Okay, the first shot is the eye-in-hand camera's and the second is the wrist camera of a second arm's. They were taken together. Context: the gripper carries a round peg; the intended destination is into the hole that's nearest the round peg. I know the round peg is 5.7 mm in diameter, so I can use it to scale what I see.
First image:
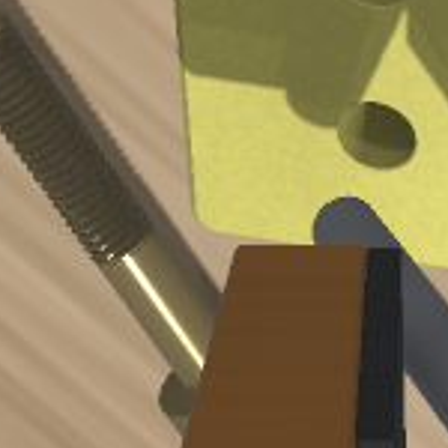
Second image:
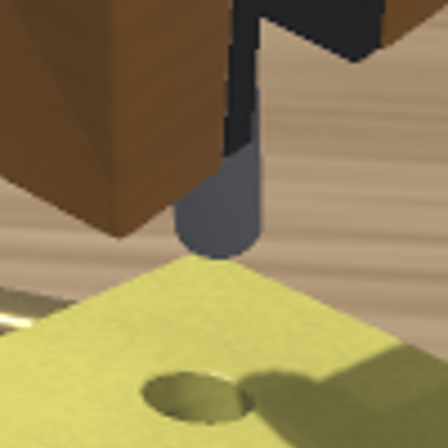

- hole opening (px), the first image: [375, 137]
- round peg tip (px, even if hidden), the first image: [341, 224]
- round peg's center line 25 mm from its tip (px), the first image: [436, 349]
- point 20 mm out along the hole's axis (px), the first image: [317, 278]
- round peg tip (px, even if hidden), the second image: [218, 227]
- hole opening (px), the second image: [197, 396]
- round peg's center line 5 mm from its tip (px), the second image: [216, 189]
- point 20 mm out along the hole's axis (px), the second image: [233, 125]
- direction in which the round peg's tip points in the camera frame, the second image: [0.19, 0.49, 0.85]
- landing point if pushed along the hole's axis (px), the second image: [196, 397]
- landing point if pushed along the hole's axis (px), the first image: [377, 137]

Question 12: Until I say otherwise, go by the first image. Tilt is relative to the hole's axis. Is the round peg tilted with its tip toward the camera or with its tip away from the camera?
It's tilted 26° with its tip away from the camera.

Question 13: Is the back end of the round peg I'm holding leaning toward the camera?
Yes.

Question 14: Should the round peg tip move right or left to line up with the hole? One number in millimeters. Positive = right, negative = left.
0

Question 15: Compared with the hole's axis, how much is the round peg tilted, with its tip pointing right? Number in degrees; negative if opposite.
-24

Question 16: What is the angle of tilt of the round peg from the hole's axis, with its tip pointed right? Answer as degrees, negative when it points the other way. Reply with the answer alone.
-24

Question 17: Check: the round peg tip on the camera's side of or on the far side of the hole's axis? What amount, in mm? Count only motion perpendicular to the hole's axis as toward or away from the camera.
0 mm

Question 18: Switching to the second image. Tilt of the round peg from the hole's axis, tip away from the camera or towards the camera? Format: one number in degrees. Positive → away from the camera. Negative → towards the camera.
34

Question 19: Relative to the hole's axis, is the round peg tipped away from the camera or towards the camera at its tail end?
towards
